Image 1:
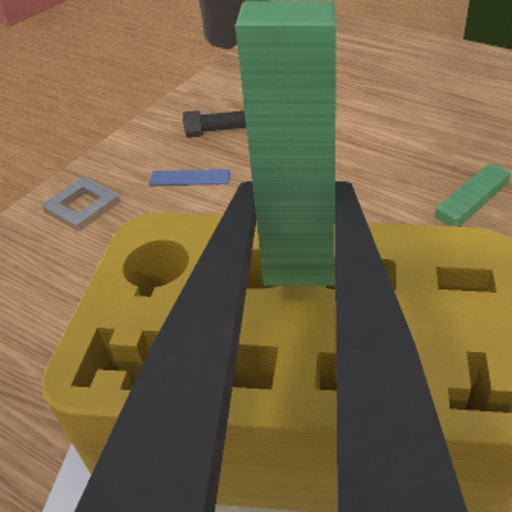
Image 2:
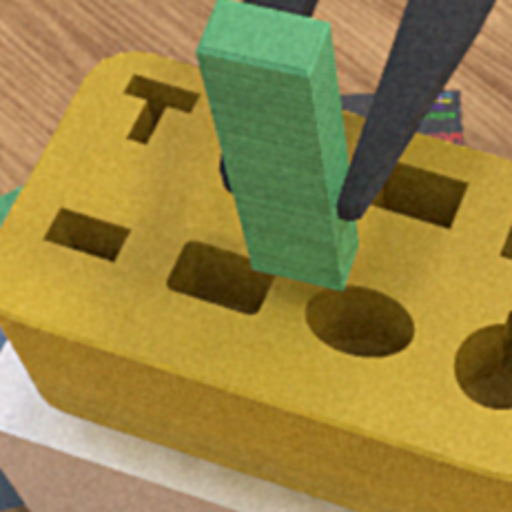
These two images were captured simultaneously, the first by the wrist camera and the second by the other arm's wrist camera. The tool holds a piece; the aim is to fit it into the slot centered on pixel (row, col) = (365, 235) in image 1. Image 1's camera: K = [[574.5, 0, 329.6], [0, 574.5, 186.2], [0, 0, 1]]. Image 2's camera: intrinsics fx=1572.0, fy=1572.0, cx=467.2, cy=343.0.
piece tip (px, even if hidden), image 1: (299, 272)
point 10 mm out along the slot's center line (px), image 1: (230, 339)
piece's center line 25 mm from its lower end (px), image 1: (296, 198)
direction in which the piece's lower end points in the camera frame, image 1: [0.00, 0.78, 0.63]
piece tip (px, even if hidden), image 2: (306, 259)
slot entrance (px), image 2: (414, 192)
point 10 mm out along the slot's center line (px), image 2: (413, 164)
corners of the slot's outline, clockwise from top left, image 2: (380, 156), (469, 182), (450, 229), (359, 202)
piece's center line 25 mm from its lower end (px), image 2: (293, 190)
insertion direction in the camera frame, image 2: [-0.01, 0.44, 0.90]
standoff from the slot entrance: 6.1 mm
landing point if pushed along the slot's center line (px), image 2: (309, 274)
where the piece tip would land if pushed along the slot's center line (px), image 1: (300, 288)
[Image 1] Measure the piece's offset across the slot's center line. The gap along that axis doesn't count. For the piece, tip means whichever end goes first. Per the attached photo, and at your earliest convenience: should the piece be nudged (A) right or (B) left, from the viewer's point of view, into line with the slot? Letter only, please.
B
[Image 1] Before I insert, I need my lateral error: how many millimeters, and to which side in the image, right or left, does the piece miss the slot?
18.0 mm, right
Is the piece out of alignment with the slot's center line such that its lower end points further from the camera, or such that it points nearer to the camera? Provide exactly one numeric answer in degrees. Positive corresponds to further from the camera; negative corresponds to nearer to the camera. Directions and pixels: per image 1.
-1
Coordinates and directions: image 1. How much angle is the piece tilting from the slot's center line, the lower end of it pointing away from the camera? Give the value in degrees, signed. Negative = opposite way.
-1
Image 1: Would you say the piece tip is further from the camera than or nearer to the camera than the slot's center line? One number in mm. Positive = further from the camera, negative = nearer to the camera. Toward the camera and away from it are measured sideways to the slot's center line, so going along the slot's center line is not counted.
+20.3
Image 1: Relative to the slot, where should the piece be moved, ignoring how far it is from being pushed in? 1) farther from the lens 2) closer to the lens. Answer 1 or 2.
2
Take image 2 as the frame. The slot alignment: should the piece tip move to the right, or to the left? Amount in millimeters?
22.0 mm right
